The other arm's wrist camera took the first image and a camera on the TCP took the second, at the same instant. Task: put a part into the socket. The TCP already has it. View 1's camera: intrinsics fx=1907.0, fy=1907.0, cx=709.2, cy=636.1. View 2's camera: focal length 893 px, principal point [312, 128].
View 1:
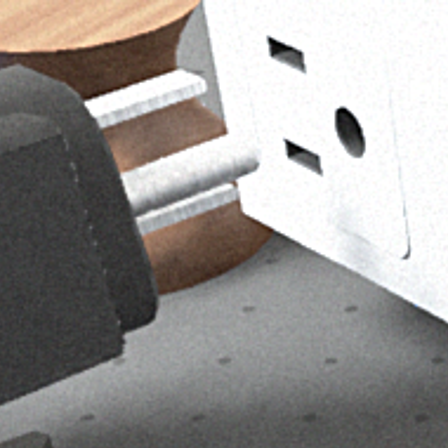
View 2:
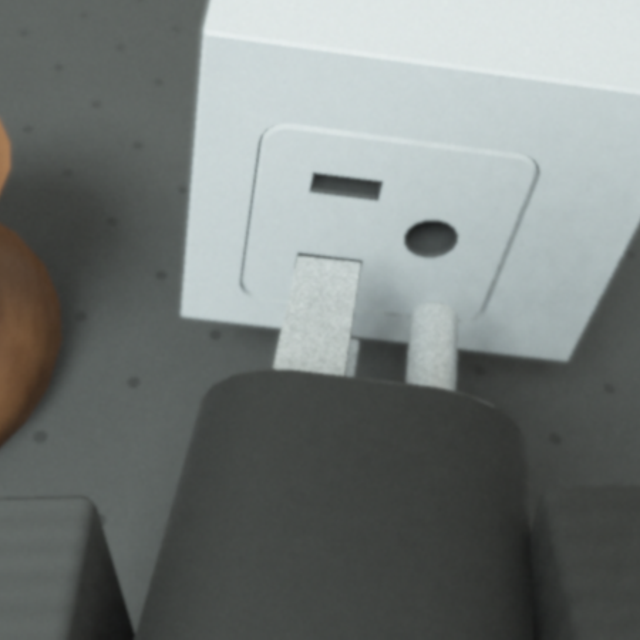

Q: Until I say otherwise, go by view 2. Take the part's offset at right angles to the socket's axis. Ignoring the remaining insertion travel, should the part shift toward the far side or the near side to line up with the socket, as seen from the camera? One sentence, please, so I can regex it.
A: It should shift toward the far side.
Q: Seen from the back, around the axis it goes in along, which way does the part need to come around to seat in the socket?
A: Clockwise
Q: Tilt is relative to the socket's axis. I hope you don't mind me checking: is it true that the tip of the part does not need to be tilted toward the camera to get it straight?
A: Yes
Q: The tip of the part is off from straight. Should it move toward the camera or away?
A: away
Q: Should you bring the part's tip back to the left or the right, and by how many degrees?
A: The left, 7°
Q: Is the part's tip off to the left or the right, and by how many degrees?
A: The right, 7°
